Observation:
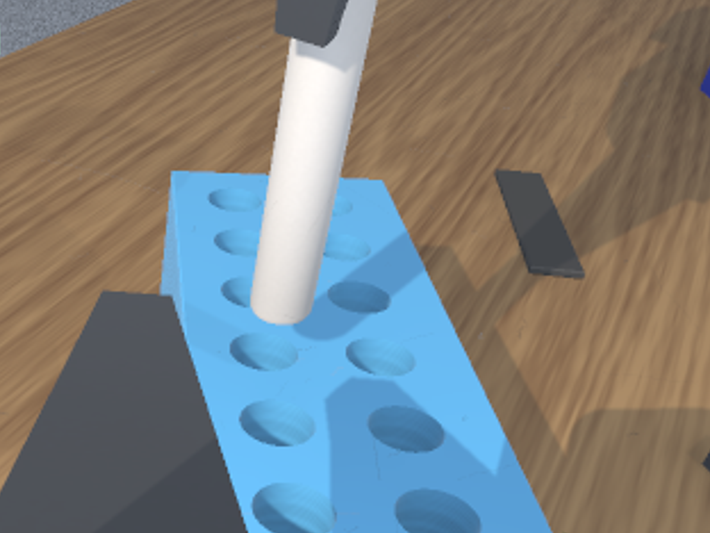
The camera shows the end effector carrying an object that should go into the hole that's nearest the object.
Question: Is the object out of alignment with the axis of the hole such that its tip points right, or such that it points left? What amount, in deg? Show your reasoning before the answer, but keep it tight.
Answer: Tip at (279, 309)
30 mm back along its center line: (312, 134)
If it were straight, that would be at (314, 132)
The difference has a component of 2.0 px left
At about 6.88 px/mm, that's 2.0 / 6.88 = 0.3 mm
Its rear end leans asin(0.3 / 30) = 1° that way, so its tip points right
So: Right, 1°

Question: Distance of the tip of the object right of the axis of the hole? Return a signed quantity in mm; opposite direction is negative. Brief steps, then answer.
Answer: Tip at (279, 309), hole at (263, 351)
Gap along the axis ≈ 11.2 mm
Pushed straight in, it lands at (269, 364)
Its miss has a component of 7.9 px right
Scale that way ≈ 5.64 px/mm
Offset = 7.9 / 5.64 = 1.4 mm
So: 1.4

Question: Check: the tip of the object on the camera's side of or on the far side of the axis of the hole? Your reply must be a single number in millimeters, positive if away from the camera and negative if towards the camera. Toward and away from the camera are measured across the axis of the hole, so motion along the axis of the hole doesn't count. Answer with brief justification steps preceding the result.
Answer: Tip at (279, 309), hole at (263, 351)
Gap along the axis ≈ 11.2 mm
Pushed straight in, it lands at (269, 364)
Its miss has a component of 12.4 px towards the camera
Scale that way ≈ 3.05 px/mm
Offset = 12.4 / 3.05 = 4.1 mm
So: -4.1

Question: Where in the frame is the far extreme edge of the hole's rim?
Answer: (267, 333)
